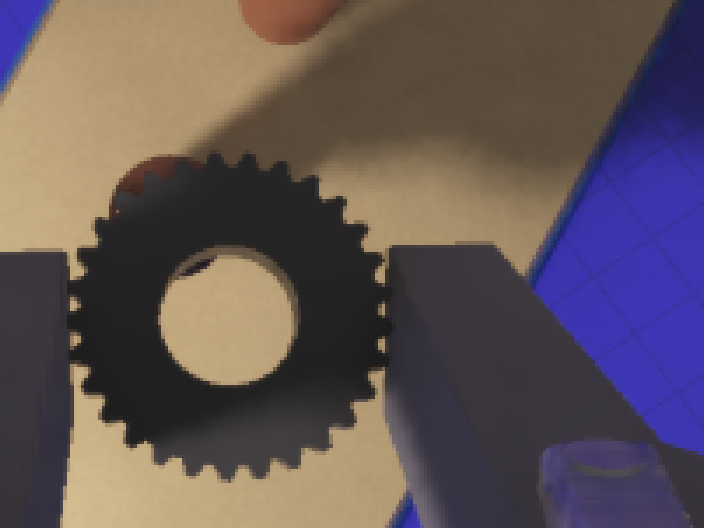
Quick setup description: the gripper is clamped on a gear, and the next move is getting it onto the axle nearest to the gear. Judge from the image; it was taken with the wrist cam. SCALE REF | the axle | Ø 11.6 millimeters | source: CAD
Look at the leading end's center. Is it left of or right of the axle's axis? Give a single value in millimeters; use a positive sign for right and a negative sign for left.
5
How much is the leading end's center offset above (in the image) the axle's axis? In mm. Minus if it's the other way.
-10
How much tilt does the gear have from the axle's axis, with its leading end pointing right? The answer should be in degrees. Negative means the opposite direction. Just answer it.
2
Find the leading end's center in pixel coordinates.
(226, 322)
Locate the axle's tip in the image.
(170, 216)
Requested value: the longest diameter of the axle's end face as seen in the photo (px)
102 px
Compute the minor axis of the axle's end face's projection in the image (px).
101 px
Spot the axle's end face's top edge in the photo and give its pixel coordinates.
(170, 165)
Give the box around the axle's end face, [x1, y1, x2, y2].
[120, 166, 221, 267]
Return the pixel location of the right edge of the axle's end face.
(221, 216)
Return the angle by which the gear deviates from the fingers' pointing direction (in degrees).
22°
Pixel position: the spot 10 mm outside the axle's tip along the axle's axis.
(174, 212)
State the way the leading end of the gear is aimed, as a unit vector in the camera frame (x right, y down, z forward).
[0.02, 0.12, 0.99]
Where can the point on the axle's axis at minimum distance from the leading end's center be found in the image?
(172, 214)
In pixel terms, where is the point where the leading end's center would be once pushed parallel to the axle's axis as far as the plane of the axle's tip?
(222, 321)
